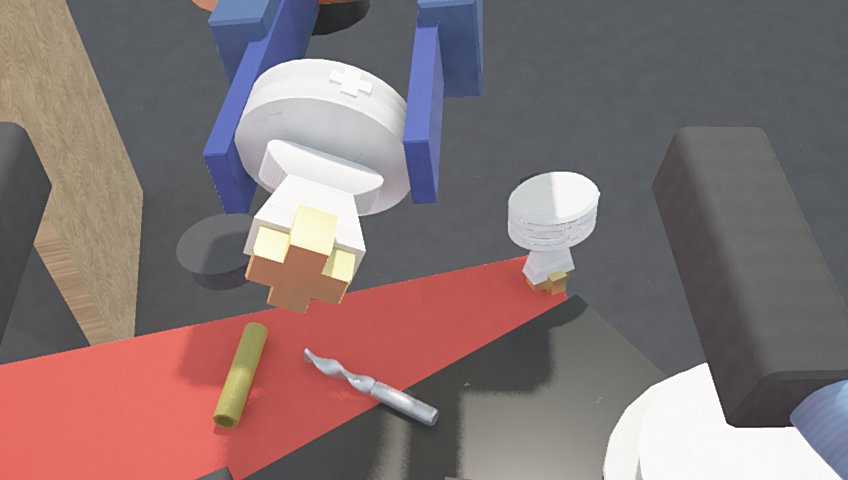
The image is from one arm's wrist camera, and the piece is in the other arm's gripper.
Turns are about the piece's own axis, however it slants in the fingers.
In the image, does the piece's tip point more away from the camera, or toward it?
Toward
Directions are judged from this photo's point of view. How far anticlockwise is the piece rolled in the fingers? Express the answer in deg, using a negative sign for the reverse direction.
-28
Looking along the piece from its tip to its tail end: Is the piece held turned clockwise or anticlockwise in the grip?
Clockwise
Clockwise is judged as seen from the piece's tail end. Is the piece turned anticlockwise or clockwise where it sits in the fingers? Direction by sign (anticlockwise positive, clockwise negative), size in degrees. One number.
28
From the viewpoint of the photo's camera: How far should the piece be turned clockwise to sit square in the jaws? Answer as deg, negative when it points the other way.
-28
